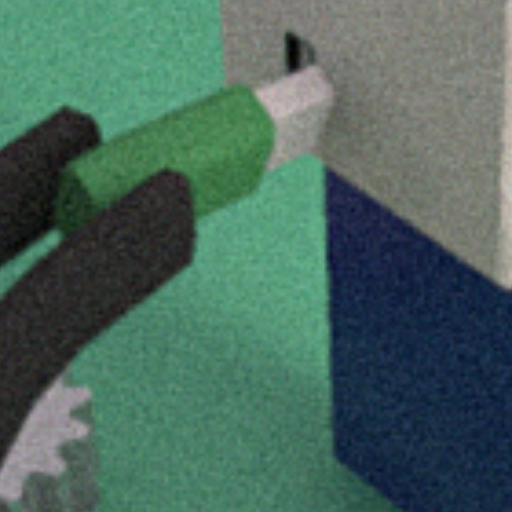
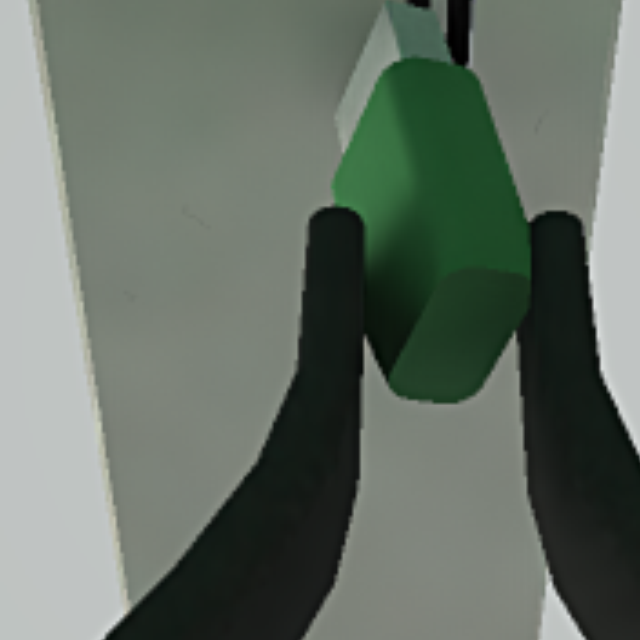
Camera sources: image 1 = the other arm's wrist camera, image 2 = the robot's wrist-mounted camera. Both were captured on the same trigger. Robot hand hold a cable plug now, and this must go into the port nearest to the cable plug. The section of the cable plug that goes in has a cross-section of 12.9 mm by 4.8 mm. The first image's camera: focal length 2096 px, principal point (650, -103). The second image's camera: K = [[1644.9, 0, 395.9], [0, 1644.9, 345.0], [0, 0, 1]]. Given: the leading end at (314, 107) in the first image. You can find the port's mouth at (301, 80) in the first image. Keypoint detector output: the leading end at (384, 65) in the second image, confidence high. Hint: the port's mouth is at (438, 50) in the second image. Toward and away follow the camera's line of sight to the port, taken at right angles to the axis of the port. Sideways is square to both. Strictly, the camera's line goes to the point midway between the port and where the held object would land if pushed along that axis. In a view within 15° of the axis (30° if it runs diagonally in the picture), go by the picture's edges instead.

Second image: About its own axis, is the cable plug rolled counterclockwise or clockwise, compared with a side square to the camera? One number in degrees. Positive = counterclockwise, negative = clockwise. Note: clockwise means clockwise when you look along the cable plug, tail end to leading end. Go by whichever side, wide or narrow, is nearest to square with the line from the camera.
-34
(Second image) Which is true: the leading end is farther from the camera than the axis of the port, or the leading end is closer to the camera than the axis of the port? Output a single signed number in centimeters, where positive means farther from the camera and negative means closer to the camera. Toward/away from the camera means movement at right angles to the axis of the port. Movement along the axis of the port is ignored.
-0.07
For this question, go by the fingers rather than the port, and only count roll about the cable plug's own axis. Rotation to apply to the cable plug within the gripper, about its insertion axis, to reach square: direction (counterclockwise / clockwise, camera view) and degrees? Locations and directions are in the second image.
counterclockwise, 20°
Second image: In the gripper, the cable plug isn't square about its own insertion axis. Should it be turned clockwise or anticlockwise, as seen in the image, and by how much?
anticlockwise, 20°
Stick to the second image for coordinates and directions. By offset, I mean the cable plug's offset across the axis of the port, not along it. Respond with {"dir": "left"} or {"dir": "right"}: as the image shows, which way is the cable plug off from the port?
{"dir": "left"}
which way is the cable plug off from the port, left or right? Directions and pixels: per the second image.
left
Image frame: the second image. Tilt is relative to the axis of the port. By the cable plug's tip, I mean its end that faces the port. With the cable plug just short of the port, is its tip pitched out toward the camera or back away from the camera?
Out toward the camera
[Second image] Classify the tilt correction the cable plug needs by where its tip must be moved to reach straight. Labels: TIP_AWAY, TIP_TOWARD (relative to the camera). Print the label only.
TIP_AWAY
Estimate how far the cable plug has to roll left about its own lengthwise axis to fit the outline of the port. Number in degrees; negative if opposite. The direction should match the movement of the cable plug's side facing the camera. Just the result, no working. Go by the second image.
20
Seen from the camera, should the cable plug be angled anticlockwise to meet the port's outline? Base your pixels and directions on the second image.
Yes
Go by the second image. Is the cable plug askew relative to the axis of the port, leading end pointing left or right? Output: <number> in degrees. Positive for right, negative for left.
-7
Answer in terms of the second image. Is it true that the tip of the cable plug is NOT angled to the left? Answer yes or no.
no
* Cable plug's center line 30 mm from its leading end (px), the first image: (97, 206)
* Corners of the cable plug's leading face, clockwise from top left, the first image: (314, 62), (337, 92), (313, 150), (292, 121)
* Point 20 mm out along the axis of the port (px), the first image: (174, 159)
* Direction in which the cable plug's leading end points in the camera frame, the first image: [0.72, -0.31, 0.62]
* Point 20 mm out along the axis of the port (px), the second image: (456, 193)
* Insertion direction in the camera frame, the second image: [-0.05, -0.69, 0.72]
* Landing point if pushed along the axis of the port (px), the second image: (382, 50)
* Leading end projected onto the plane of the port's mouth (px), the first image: (328, 98)
